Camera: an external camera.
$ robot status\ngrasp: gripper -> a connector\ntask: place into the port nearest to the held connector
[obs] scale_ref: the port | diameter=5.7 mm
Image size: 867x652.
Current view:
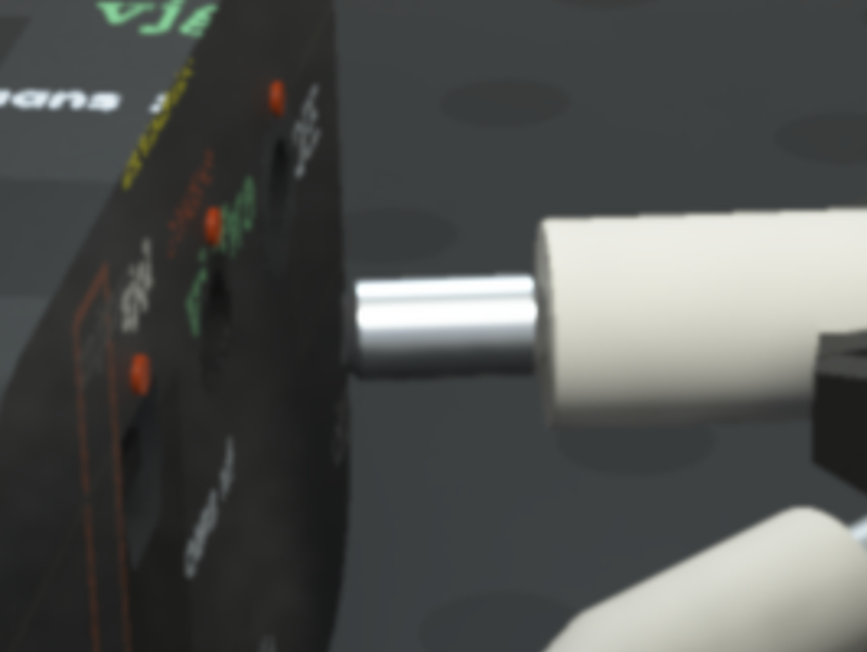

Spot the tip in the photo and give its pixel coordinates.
x=342, y=332
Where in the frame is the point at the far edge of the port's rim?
x=225, y=322
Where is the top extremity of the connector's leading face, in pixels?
x=341, y=296
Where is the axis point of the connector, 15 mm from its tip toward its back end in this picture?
x=619, y=322
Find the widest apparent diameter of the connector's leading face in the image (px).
71
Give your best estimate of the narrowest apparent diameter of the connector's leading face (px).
3
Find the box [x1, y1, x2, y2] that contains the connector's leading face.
[340, 296, 344, 367]
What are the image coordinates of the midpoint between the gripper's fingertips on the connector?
x=826, y=330
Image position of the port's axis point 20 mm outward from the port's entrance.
x=580, y=337
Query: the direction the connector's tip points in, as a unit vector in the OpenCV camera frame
[-1.00, 0.03, 0.00]
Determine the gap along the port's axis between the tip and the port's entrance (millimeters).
7.2
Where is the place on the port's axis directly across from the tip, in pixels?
x=344, y=327
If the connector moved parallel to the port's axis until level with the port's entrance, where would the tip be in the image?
x=213, y=326
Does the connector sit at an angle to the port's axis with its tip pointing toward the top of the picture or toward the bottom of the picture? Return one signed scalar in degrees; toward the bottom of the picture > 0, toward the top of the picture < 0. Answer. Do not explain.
4.4
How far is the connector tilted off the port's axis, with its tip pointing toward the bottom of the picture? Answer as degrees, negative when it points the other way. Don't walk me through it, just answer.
4.4
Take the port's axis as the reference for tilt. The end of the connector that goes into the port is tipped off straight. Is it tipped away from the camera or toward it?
toward
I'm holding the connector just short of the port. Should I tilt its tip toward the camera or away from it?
Away from the camera.
